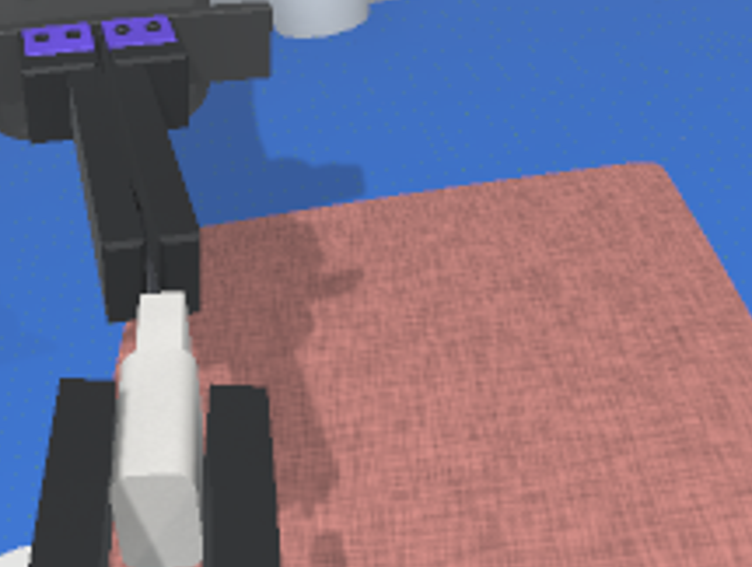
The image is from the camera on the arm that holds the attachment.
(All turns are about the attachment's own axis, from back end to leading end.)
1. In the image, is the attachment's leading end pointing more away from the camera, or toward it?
away

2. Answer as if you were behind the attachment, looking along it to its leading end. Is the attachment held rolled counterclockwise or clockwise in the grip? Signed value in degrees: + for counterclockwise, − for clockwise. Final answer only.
+8
